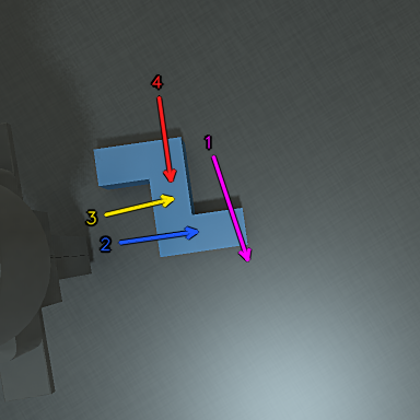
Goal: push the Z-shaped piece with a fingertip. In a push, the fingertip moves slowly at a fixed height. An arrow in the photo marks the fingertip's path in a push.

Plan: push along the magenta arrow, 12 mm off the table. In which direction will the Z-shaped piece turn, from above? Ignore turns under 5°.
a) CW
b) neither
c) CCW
a

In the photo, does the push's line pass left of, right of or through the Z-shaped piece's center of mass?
Right of it

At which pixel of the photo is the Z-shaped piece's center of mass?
(173, 198)

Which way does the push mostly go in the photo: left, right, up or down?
down

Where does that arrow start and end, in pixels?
From (213, 157) to (247, 259)
